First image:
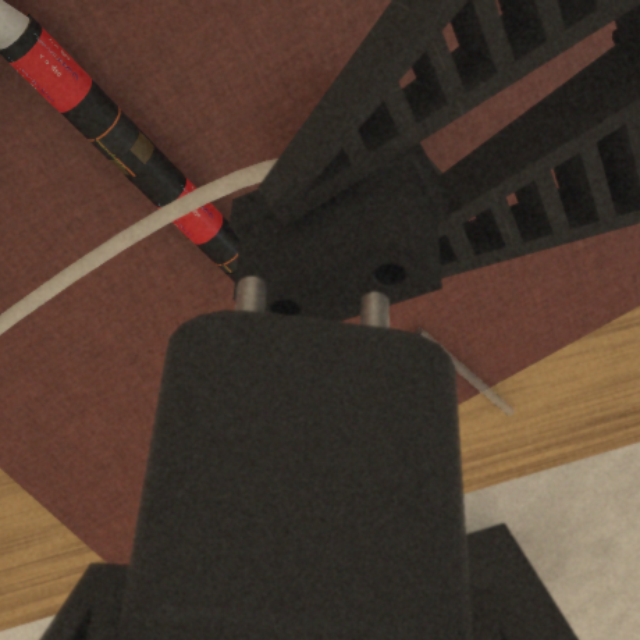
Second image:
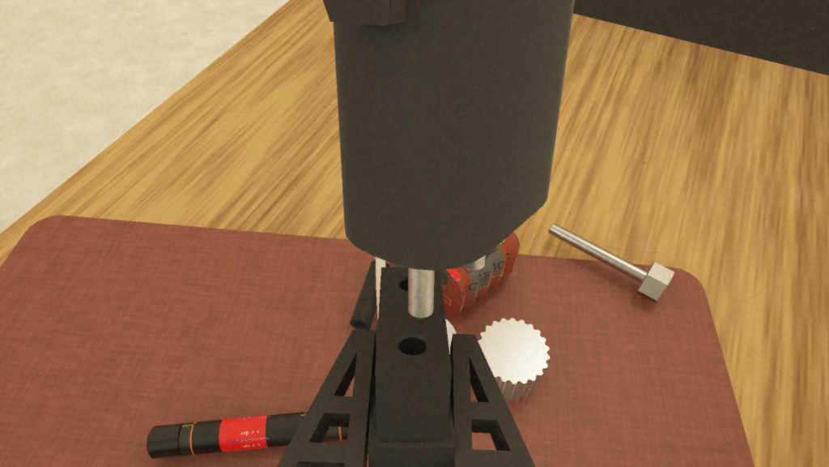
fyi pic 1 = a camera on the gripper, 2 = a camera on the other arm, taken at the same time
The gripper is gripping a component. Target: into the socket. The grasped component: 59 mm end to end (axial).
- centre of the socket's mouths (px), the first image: [336, 294]
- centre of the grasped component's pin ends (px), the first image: [313, 291]
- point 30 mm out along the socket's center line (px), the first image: [332, 448]
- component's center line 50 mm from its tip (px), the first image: [297, 595]
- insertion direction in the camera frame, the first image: [0.04, -0.80, 0.60]
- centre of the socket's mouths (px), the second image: [411, 311]
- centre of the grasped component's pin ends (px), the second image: [448, 287]
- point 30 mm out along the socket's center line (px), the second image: [414, 162]
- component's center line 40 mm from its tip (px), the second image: [459, 66]
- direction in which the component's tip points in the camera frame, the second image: [-0.01, 0.89, 0.46]
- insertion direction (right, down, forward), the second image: [-0.02, 0.88, 0.48]
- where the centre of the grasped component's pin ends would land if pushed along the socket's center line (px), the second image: [447, 310]
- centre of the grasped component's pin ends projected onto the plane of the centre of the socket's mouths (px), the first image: [314, 267]
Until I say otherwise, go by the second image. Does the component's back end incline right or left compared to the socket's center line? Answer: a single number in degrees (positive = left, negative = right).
0.5
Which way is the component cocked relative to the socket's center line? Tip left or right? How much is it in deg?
right, 0.5°
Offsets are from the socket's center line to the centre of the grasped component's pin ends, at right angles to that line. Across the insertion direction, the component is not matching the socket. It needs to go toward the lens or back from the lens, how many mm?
Toward the lens, 1 mm.
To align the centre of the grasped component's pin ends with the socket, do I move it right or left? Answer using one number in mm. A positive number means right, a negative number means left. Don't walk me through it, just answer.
-7
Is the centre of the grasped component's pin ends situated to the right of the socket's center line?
yes
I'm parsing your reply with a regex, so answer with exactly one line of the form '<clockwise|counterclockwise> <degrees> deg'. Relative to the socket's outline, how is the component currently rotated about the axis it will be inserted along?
clockwise 35.7 deg
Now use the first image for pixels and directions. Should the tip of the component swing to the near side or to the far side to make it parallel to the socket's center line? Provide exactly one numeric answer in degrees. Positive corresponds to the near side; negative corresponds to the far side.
-0.8
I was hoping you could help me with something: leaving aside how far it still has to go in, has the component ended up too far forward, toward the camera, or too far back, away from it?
forward
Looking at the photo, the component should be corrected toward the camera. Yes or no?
No
